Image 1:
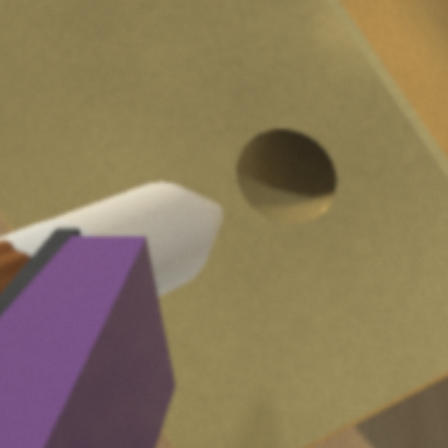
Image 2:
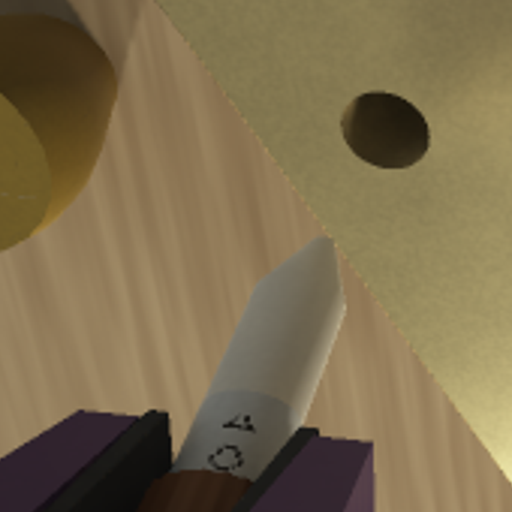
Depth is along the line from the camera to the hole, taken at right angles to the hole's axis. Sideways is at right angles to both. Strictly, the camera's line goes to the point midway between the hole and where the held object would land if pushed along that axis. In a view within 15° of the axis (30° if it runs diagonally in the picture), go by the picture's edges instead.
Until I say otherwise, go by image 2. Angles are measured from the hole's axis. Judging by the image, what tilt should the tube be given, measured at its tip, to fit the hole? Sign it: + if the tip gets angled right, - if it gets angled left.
12°
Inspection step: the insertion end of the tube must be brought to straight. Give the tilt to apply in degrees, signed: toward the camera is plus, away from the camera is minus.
-10°
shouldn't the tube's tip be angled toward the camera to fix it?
no
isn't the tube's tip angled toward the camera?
yes
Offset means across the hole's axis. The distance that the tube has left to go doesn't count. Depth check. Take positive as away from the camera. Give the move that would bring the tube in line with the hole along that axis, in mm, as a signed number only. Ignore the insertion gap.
-3.9
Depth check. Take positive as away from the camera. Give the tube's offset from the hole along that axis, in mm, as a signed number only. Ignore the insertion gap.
+3.9
